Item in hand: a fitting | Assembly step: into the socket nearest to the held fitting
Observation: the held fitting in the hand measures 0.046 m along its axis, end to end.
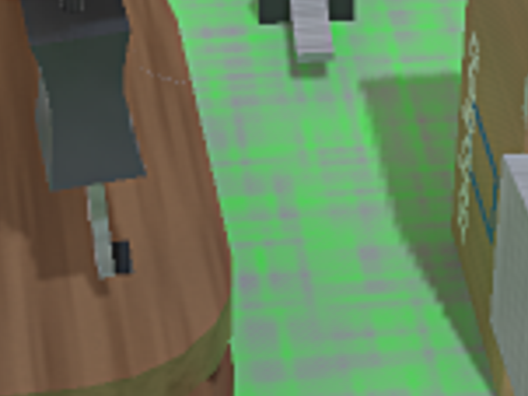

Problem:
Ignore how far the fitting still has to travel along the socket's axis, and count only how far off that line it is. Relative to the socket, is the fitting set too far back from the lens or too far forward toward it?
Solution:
Too far forward toward the lens, 5 mm.
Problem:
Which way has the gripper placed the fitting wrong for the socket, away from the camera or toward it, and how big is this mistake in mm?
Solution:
Toward the camera, 5 mm.
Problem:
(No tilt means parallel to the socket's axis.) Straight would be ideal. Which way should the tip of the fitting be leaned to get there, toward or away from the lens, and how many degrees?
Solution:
Away from the lens, 2°
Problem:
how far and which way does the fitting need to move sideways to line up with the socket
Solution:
2 mm right
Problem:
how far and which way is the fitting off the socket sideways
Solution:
2 mm left
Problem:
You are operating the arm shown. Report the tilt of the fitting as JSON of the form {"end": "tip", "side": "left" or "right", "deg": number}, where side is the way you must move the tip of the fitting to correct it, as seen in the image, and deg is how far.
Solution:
{"end": "tip", "side": "left", "deg": 3}
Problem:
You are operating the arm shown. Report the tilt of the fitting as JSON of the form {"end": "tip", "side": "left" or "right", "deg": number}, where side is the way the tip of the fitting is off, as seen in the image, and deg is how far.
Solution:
{"end": "tip", "side": "right", "deg": 3}
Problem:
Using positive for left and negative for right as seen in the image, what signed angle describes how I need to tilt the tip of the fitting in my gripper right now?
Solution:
3°
